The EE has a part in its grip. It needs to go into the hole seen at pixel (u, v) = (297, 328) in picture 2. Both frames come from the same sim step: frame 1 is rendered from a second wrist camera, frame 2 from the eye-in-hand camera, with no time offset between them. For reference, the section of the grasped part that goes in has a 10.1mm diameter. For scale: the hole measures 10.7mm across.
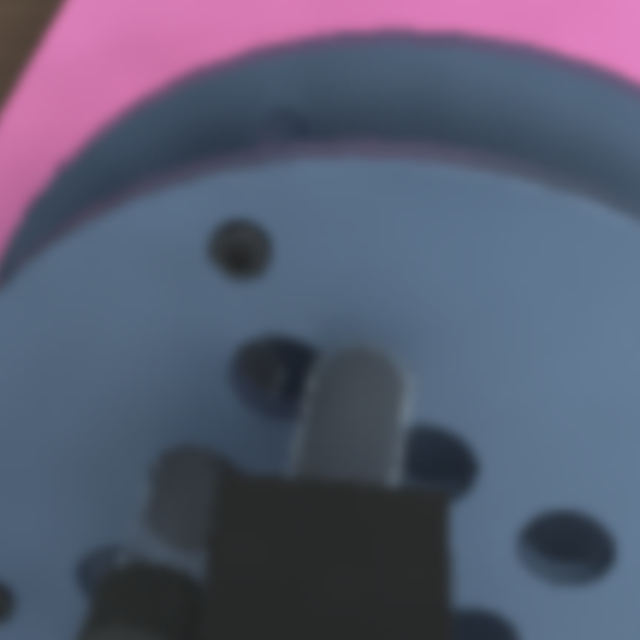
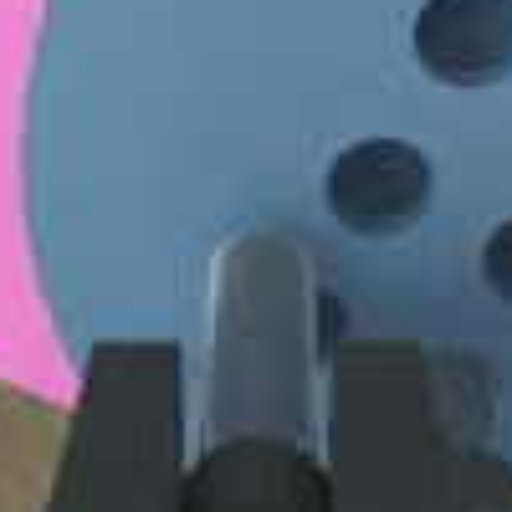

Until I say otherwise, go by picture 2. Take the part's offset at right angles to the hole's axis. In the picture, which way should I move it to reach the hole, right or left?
right

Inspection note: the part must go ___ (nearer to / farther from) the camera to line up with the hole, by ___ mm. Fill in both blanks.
Farther from, 8.3 mm

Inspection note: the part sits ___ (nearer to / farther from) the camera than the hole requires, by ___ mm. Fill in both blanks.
Nearer to, 8.3 mm

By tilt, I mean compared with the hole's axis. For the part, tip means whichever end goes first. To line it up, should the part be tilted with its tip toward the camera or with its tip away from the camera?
Tilt it 2° with its tip toward the camera.

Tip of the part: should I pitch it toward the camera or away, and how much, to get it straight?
Toward, 2°

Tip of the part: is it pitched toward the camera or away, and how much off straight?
Away, 2°
